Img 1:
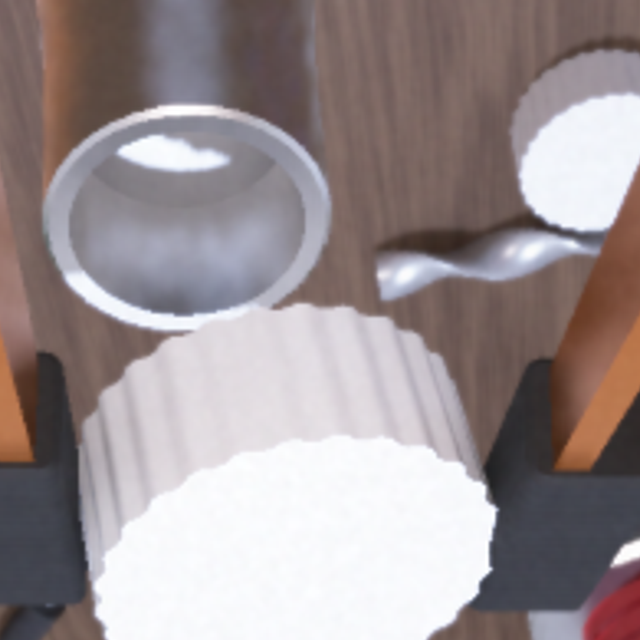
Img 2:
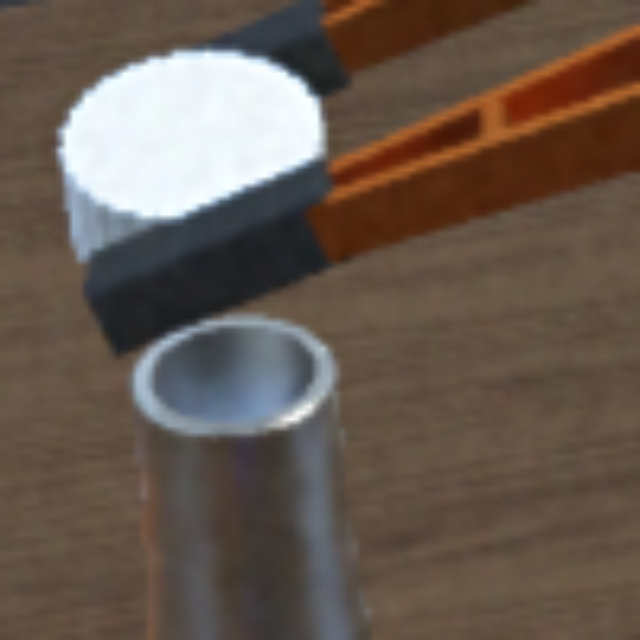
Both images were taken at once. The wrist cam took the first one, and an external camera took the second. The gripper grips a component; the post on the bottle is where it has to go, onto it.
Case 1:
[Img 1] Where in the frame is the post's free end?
x=187, y=229

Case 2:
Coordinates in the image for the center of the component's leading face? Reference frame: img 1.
x=267, y=448

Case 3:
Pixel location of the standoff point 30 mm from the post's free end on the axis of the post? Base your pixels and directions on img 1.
x=202, y=539

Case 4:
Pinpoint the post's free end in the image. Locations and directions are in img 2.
x=232, y=372

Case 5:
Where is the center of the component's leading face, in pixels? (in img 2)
x=201, y=223

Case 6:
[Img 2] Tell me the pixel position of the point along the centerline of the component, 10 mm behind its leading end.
x=192, y=143

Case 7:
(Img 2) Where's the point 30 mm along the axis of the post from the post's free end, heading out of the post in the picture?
x=208, y=119

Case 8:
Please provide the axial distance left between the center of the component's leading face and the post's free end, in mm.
20.8 mm

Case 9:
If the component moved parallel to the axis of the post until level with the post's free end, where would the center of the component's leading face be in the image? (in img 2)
x=218, y=400

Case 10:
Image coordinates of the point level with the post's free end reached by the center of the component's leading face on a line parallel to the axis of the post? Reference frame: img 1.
x=251, y=242

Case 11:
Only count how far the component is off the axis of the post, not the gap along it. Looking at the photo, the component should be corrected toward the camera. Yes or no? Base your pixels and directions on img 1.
Yes

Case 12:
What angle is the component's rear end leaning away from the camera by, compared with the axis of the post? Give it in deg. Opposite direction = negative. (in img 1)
1.0

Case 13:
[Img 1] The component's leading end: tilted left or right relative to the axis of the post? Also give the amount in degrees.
left, 7.2°
